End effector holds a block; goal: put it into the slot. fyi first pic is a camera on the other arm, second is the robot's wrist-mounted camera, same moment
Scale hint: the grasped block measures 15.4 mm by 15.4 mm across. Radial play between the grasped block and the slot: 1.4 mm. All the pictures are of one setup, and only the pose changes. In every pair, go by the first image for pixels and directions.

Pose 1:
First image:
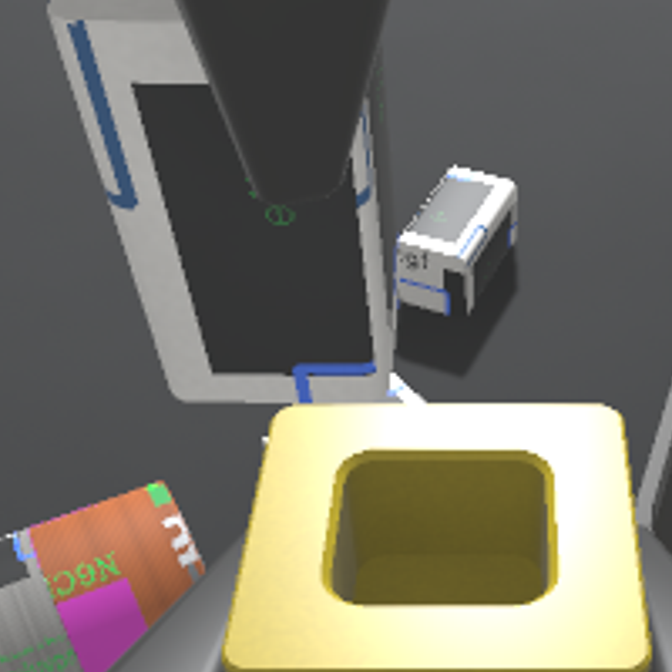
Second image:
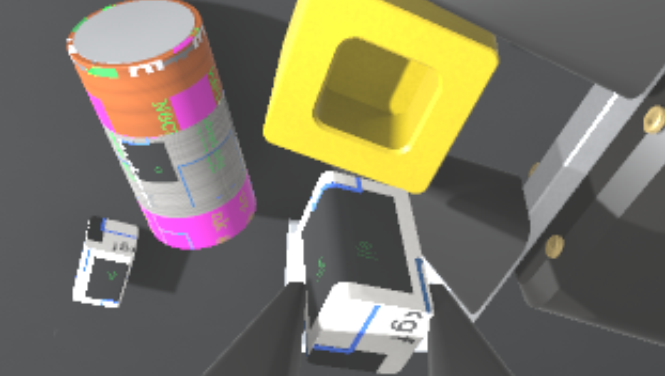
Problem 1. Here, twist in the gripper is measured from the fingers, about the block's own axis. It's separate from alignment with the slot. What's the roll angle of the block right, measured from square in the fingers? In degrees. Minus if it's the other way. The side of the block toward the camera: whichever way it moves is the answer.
-23

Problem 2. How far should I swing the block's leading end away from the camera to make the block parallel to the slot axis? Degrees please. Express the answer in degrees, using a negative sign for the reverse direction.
-9

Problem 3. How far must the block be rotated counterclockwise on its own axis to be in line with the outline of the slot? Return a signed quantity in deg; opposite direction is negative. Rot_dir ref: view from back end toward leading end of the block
0
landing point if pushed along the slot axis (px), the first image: x=320, y=523

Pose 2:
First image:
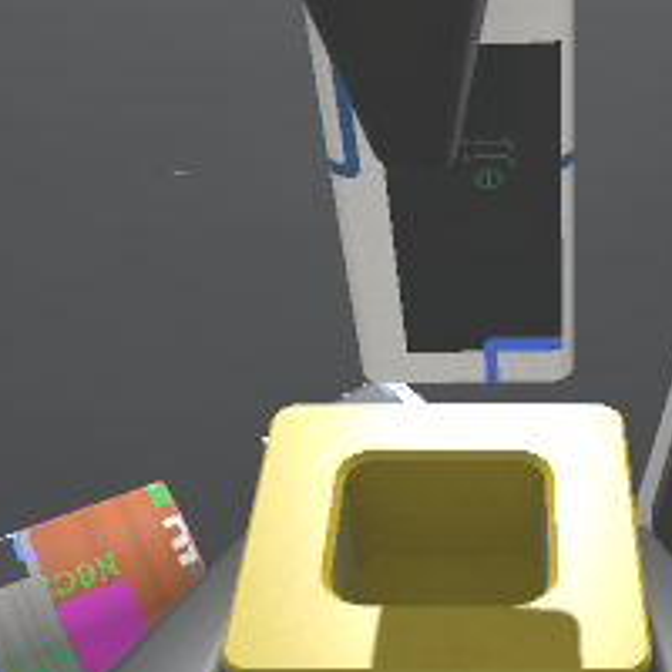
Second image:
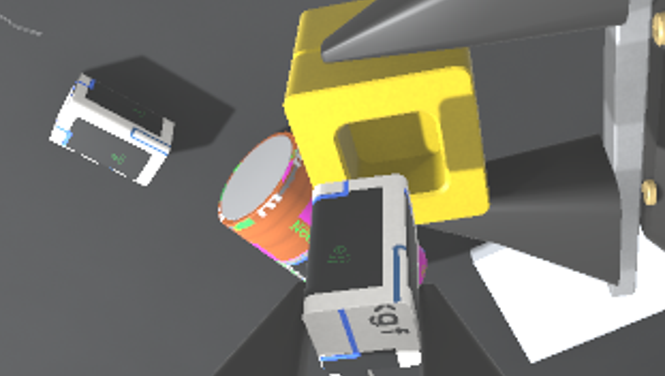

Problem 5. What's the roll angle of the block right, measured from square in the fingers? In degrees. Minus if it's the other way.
10

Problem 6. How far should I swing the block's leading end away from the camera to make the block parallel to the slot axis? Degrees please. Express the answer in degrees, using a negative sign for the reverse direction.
0

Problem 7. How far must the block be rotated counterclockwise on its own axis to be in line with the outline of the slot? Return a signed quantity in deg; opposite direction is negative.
3

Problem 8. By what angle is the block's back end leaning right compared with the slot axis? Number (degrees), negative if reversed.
-3
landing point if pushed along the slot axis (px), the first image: x=475, y=491

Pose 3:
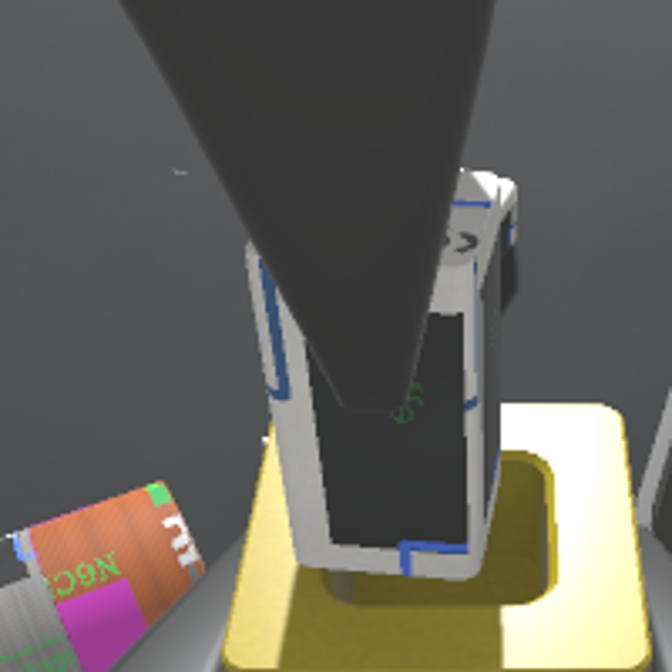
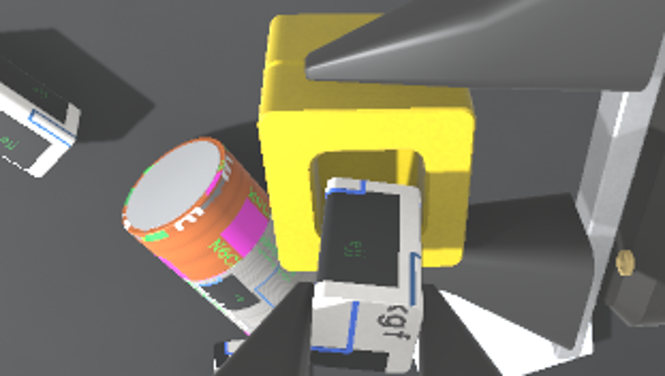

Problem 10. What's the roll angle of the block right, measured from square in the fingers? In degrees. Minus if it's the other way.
-7

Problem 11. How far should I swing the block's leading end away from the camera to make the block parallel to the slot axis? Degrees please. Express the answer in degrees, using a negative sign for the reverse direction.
4

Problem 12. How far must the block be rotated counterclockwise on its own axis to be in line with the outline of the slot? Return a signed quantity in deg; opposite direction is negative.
7

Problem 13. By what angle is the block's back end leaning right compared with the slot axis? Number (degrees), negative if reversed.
0
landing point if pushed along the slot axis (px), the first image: x=402, y=520

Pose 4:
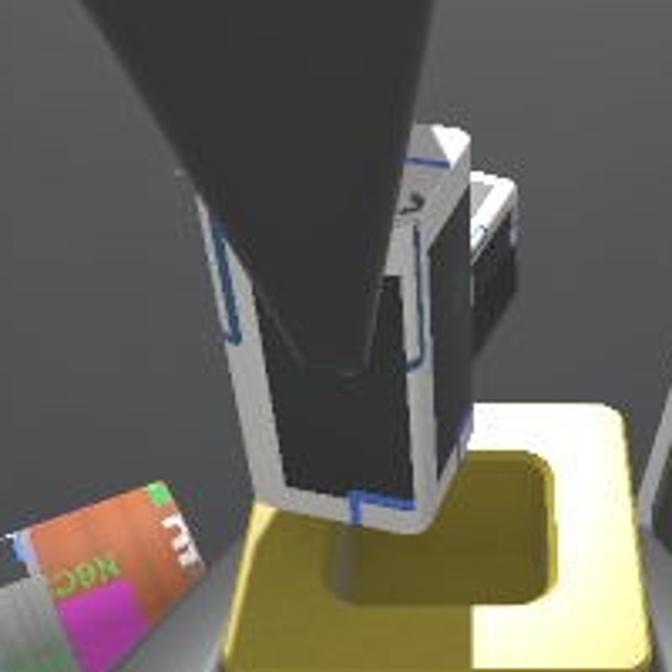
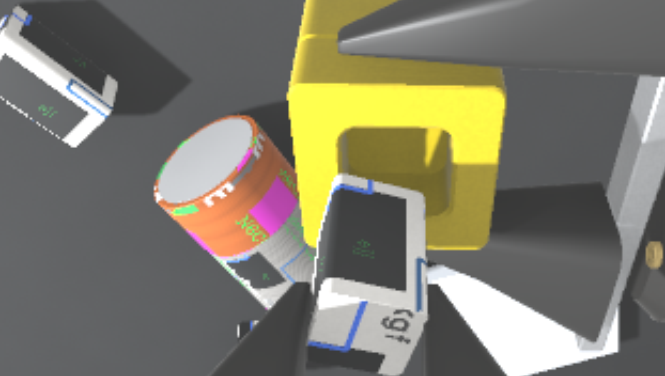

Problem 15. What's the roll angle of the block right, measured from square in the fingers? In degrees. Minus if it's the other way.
-16

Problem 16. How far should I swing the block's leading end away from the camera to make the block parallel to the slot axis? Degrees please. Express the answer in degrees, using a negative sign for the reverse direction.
0

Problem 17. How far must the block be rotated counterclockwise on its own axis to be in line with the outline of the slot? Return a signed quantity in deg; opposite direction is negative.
16

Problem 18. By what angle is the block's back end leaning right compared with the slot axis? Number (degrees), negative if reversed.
0
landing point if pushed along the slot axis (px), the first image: x=370, y=486

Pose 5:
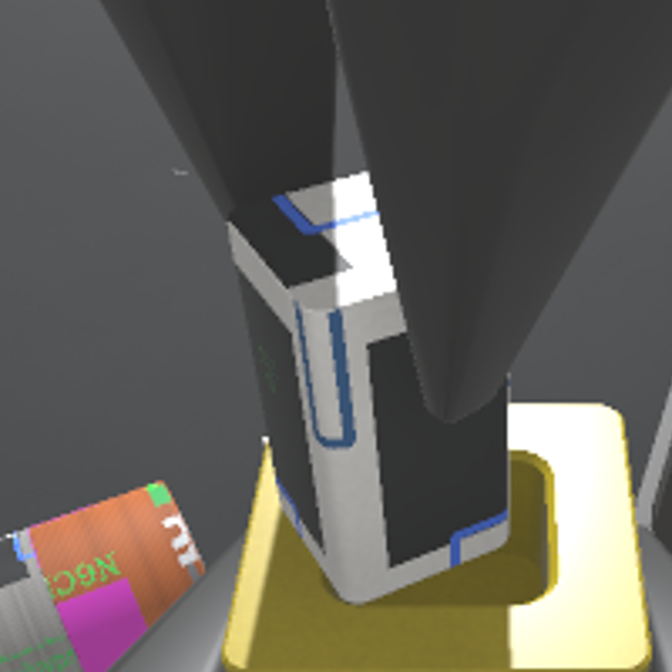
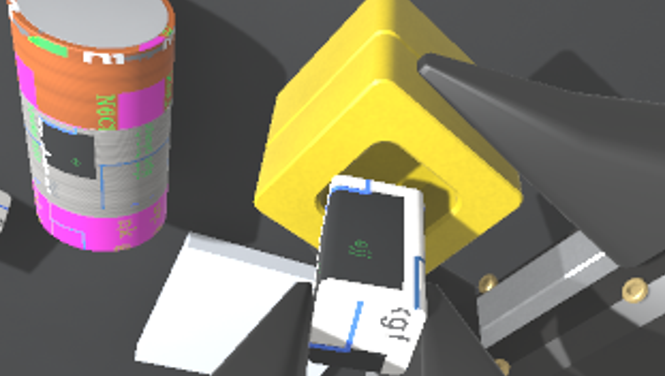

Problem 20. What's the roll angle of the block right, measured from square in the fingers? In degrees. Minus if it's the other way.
-13

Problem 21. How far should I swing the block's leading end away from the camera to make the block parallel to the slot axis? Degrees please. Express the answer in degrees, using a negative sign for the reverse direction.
0

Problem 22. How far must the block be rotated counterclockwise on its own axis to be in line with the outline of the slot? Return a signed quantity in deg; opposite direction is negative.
-30

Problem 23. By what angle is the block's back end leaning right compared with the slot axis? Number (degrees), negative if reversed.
0
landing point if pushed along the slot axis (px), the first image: x=392, y=520

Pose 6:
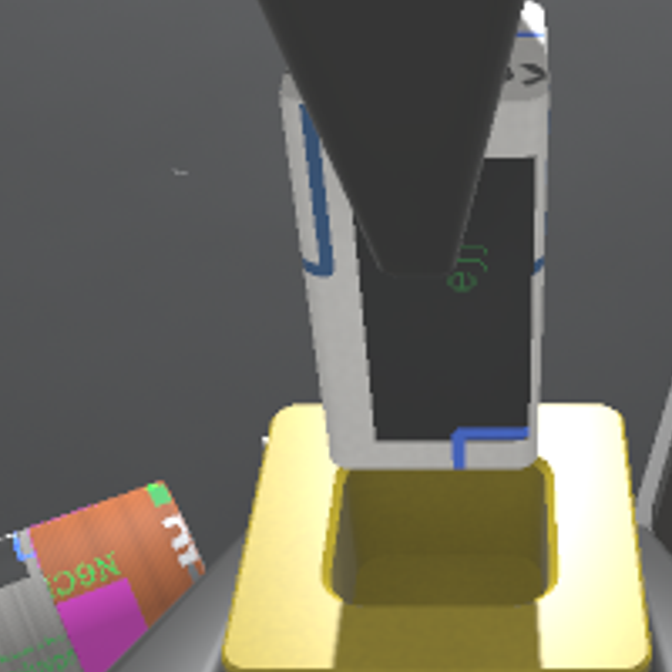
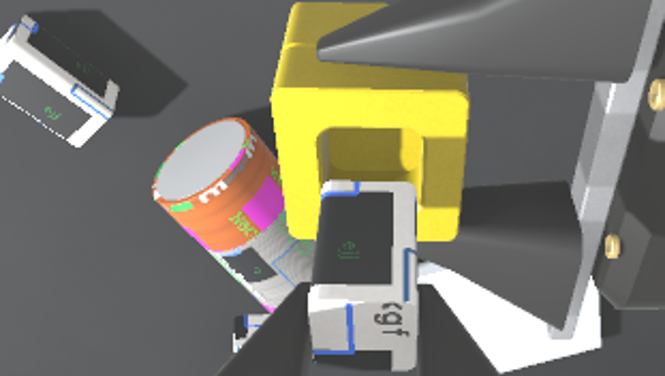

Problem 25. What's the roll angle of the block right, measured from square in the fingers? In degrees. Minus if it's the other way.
0

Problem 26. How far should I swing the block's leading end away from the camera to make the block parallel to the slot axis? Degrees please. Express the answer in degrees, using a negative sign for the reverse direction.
0

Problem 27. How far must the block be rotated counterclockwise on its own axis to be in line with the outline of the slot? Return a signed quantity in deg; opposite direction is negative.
0

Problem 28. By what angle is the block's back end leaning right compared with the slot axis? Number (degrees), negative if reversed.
0
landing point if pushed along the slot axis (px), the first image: x=442, y=521
